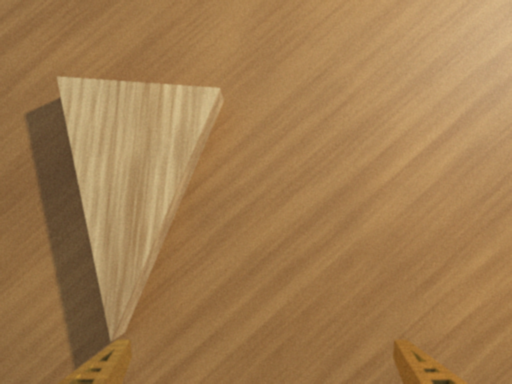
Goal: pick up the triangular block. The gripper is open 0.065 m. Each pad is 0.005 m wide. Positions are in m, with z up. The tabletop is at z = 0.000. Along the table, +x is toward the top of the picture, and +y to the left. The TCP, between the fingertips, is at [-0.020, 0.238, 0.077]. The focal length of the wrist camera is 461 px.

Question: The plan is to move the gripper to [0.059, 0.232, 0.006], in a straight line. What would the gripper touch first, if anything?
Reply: The triangular block

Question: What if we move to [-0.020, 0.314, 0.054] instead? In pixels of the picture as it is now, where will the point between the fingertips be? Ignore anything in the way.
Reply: [9, 329]

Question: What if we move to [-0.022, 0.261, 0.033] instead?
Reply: [195, 323]

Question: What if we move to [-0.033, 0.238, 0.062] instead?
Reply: [261, 381]

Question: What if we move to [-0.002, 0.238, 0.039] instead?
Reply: [261, 263]
